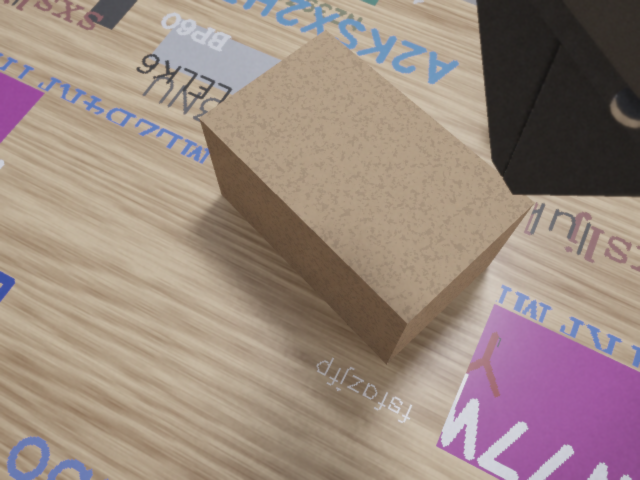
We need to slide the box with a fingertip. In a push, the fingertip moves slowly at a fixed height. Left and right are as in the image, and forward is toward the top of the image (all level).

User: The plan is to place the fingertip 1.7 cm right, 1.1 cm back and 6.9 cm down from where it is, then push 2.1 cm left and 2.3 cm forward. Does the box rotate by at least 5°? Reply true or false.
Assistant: false

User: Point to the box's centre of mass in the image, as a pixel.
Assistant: (356, 198)
